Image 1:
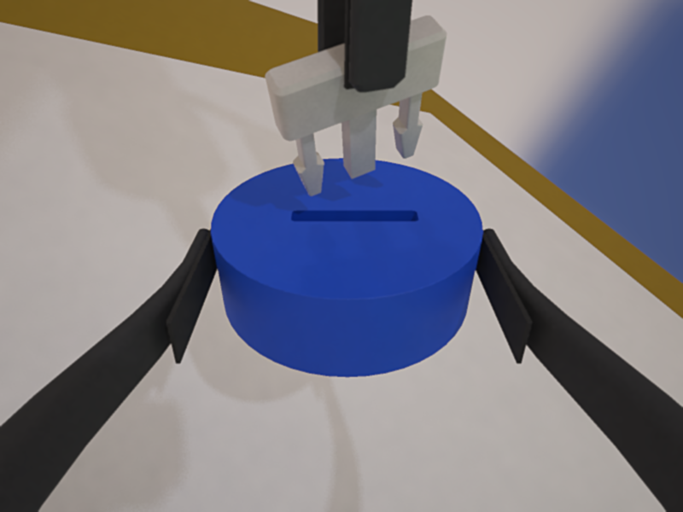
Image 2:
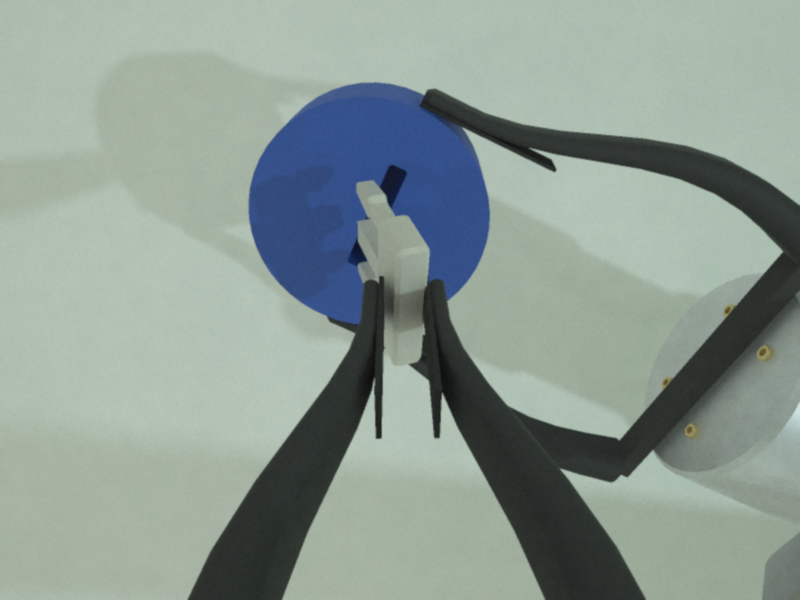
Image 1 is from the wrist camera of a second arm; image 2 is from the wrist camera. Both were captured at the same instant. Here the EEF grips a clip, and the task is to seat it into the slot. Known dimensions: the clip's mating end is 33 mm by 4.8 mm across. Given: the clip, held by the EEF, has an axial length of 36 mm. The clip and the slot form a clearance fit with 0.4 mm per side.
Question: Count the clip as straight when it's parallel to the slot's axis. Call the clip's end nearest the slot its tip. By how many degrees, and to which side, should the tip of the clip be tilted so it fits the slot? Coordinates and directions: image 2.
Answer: 25° to the right
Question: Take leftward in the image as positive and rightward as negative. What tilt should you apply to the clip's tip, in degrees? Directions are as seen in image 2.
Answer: -25°
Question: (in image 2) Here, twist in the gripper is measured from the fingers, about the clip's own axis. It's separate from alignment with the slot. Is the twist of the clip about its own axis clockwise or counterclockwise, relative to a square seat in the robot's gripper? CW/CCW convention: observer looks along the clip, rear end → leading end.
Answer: clockwise
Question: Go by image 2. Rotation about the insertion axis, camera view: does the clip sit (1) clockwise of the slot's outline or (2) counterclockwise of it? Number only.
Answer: 2
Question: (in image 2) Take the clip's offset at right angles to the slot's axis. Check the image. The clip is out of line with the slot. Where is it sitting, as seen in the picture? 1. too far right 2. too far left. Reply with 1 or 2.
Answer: 2
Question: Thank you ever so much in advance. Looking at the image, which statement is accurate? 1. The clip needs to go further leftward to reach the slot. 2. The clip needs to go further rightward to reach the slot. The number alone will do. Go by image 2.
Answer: 2
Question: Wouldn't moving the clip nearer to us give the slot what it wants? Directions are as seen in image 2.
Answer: No
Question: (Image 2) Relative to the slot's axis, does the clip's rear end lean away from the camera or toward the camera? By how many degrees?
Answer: 8 degrees away
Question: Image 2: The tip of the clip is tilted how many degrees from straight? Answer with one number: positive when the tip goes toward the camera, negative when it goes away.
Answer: +8°
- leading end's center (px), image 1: [359, 168]
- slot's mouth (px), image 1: [354, 215]
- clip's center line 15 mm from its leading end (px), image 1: [358, 127]
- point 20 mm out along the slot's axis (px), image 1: [356, 145]
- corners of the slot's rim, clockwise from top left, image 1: [292, 210], [416, 210], [419, 221], [290, 221]
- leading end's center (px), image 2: [365, 228]
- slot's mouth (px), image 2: [375, 218]
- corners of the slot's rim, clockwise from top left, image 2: [390, 163], [408, 171], [363, 268], [346, 261]
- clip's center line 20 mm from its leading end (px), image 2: [389, 272]
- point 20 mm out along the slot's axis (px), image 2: [369, 246]
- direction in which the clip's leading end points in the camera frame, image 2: [-0.33, -0.64, 0.69]
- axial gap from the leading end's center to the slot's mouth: 12.5 mm
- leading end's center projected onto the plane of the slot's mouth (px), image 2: [369, 212]
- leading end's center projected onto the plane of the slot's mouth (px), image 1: [358, 211]
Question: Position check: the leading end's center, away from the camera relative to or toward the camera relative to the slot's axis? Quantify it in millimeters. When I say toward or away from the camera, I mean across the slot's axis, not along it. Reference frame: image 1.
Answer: 2.4 mm away
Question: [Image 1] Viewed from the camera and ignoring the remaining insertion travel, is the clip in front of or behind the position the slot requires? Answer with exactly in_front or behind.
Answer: behind
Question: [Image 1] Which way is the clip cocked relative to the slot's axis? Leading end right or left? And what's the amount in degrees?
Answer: 2 degrees right
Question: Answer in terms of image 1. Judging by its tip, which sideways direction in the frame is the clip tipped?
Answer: Right
